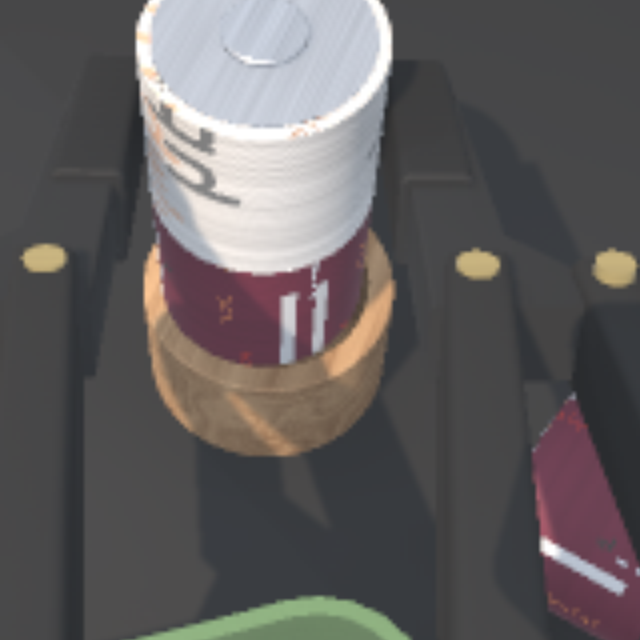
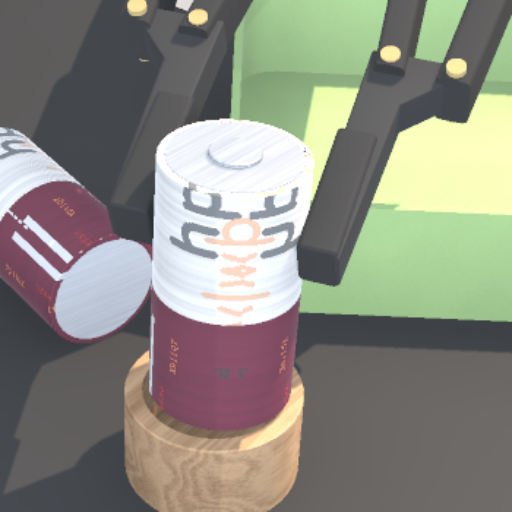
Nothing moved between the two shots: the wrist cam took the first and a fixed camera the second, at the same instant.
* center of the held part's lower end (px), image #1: (261, 278)
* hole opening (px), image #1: (268, 281)
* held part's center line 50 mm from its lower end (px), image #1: (263, 88)
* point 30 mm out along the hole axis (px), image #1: (271, 167)
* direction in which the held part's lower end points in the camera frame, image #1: [-0.07, 0.61, 0.79]
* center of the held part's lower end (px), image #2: (219, 385)
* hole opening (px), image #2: (214, 388)
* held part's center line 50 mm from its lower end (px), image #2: (232, 200)
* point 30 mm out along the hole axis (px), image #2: (218, 286)
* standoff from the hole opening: 1 mm
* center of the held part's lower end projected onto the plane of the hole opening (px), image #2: (219, 389)
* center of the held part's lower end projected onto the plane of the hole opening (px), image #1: (261, 282)
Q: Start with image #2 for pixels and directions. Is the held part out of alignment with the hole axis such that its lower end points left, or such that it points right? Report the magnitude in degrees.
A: left, 1°
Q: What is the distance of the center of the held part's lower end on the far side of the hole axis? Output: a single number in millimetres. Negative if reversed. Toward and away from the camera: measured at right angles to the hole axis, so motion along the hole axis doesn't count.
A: 0
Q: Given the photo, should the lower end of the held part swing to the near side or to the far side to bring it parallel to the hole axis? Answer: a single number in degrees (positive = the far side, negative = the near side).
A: 4
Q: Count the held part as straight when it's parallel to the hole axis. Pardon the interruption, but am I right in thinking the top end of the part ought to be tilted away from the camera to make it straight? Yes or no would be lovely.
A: No
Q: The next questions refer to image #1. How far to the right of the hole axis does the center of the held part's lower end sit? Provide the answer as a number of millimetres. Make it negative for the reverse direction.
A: -1
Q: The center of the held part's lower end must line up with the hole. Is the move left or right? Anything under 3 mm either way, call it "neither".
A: neither
